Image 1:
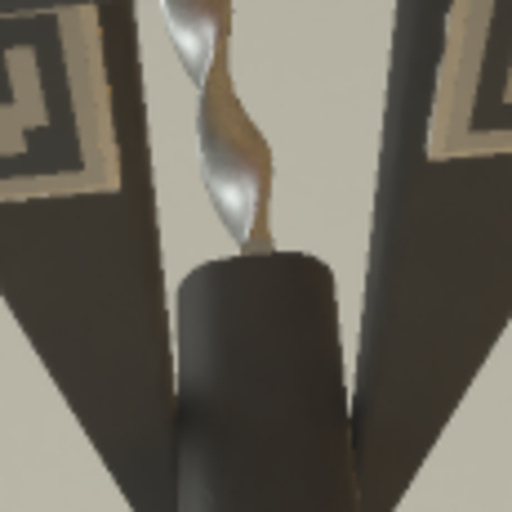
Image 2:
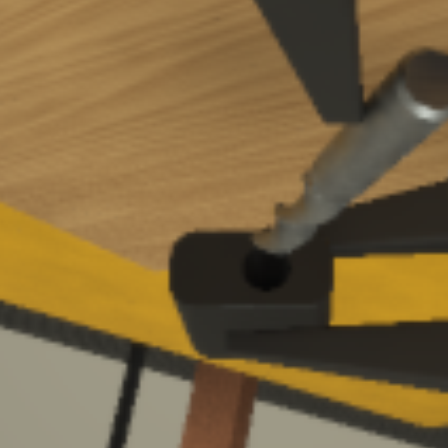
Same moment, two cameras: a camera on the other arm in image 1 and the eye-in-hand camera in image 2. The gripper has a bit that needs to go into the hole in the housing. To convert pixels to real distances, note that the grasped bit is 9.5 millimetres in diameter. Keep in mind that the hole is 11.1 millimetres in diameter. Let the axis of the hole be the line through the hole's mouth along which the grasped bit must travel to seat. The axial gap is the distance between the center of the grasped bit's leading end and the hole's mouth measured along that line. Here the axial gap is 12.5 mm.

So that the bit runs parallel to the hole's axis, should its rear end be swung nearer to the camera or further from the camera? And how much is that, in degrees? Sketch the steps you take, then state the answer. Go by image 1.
Leading end at (259, 254)
30 mm back along its center line: (209, 54)
If it were straight, that would be at (248, 89)
The difference has a component of 46.7 px nearer to the camera
At about 6.49 px/mm, that's 46.7 / 6.49 = 7.2 mm
Its rear end leans asin(7.2 / 30) = 14° that way, so its leading end points further from the camera
=> further, 14°
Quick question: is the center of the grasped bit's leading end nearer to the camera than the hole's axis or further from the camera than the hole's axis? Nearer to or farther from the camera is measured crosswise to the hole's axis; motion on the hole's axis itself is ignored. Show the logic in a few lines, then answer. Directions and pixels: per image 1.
Image 1: leading end at (259, 254), hole at (256, 340)
Image 2: leading end at (271, 243), hole at (266, 267)
Let g be the gap along the axis, d the offset away from image 1's camera, and s the offset to the right in image 1
s ≈ 1.1 mm
In image 1 it looks 10.7 mm out along the axis: 0.78 g - 0.63 d = 10.7
In image 2 it looks 1.6 mm across the axis (right is positive): -0.99 d + 0.13 s = 1.6
Solving: g = 12.5 mm, d = -1.5 mm
=> nearer
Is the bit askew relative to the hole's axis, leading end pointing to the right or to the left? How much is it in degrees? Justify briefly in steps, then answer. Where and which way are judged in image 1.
Leading end at (259, 254)
30 mm back along its center line: (209, 54)
If it were straight, that would be at (248, 89)
The difference has a component of 36.0 px to the left
At about 7.33 px/mm, that's 36.0 / 7.33 = 4.9 mm
Its rear end leans asin(4.9 / 30) = 9° that way, so its leading end points to the right
=> right, 9°
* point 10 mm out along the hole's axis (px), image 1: (252, 278)
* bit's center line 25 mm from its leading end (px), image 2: (297, 216)
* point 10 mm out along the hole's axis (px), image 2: (264, 251)
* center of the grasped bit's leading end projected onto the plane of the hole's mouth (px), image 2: (273, 263)
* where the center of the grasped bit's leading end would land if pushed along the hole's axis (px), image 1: (264, 332)
